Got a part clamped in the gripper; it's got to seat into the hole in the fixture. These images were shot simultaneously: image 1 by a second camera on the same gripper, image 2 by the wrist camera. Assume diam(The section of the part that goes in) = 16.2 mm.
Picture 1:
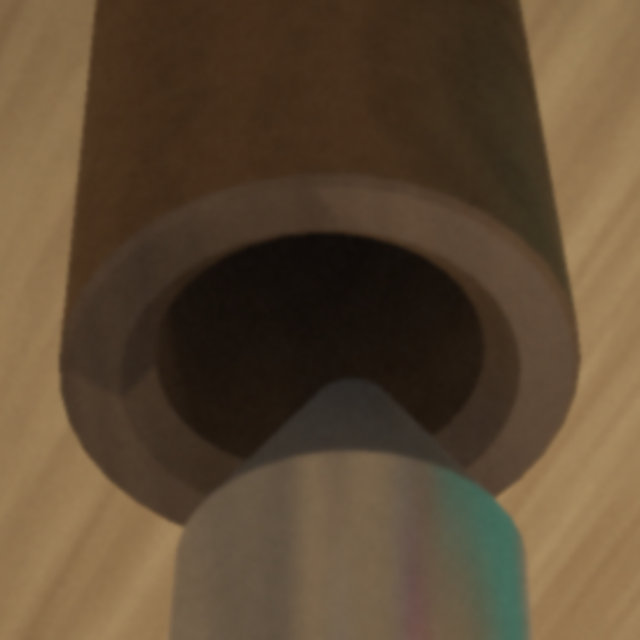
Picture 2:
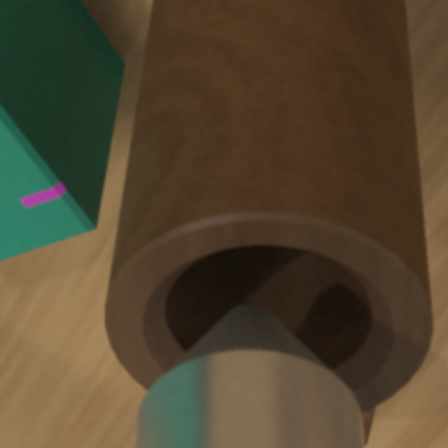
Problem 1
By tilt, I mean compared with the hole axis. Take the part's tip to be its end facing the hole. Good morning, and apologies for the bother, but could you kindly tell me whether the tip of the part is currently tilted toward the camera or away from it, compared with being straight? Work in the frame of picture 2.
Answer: Away

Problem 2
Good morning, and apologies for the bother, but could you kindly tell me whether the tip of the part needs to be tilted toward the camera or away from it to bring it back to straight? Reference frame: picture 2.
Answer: Toward

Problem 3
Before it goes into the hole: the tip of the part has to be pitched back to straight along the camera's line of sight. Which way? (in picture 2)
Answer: Toward the lens

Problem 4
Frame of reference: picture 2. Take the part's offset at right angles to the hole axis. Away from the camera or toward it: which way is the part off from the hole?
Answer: toward

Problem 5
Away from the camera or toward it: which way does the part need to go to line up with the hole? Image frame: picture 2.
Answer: away

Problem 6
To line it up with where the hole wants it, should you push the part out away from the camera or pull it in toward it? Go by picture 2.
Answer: Push out

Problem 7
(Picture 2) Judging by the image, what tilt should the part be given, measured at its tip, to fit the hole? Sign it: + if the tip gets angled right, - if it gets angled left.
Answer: 2.5°

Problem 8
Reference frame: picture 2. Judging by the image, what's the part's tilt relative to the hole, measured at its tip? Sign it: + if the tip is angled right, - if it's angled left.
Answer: -2.5°

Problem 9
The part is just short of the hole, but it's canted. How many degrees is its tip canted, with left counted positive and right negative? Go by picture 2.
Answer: +2.5°

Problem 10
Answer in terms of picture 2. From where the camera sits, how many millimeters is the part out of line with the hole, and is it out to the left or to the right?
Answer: 2 mm, to the left

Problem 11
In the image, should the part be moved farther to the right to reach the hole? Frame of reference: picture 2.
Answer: Yes
